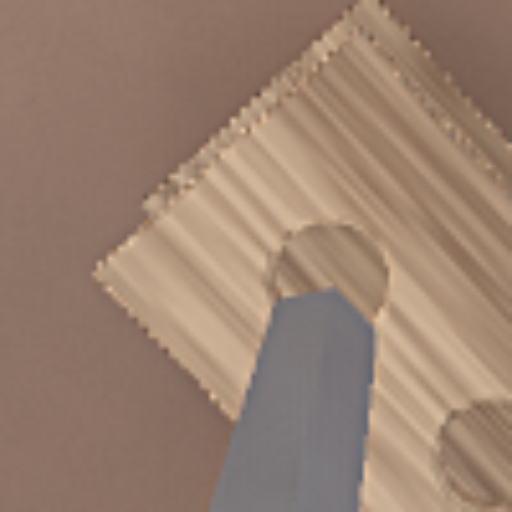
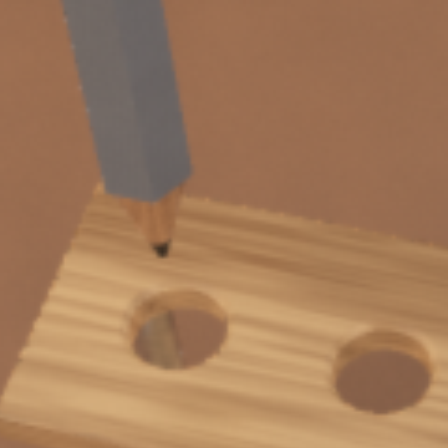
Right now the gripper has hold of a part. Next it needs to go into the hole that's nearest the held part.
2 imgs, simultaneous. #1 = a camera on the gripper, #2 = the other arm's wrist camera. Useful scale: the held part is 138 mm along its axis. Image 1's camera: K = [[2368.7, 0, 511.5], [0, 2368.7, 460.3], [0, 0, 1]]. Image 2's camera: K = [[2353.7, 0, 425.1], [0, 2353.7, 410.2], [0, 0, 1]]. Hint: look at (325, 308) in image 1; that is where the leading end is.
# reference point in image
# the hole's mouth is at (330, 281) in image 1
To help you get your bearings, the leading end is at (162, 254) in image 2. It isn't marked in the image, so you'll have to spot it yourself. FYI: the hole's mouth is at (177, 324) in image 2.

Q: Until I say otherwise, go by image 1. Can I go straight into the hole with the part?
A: Yes. It's lined up and straight, so guide it straight in.
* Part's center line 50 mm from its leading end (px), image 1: (291, 471)
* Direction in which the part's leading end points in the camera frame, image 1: [-0.03, -0.27, 0.96]
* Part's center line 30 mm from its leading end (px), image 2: (120, 46)
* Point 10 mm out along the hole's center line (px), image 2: (165, 265)
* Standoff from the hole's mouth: 12 mm
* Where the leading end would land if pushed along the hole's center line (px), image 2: (177, 324)
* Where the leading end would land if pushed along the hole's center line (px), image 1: (330, 281)
